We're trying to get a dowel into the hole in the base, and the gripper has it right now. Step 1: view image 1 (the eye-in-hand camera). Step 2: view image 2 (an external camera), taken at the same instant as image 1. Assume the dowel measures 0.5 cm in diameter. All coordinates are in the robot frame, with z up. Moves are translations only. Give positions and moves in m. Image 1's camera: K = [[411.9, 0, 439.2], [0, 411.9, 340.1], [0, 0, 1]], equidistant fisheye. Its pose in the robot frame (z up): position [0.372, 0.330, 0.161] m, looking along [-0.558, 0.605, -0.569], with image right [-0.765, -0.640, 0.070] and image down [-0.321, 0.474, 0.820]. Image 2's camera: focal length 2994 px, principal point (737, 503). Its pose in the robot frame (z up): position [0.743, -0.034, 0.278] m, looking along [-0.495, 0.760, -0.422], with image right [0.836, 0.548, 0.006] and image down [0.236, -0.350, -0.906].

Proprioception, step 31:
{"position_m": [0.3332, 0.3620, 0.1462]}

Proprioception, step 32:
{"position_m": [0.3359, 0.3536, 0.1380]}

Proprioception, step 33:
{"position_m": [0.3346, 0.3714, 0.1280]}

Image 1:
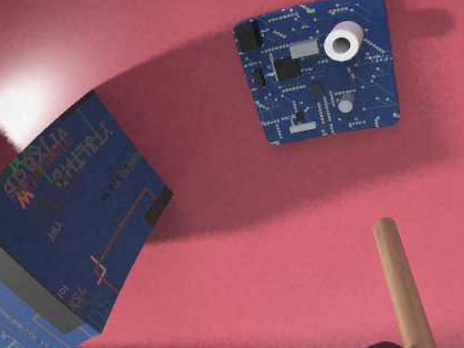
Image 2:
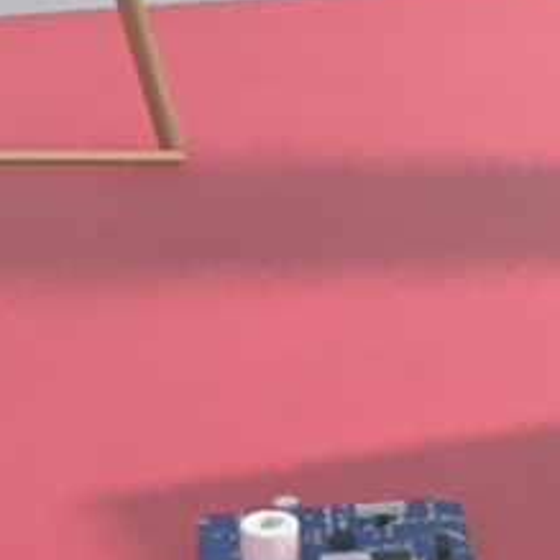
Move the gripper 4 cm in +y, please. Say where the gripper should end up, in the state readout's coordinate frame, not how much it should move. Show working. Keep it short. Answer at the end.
Now at [0.3346, 0.3714, 0.1280]
Move by [0.0000, 0.0400, 0.0000]
x: 0.3346 + 0.0000 = 0.3346
y: 0.3714 + 0.0400 = 0.4114
z: 0.1280 + 0.0000 = 0.1280
Final answer: [0.3346, 0.4114, 0.1280]
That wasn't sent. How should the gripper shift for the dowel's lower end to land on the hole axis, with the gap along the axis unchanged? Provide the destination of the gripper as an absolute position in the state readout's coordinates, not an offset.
[0.3602, 0.3640, 0.1280]
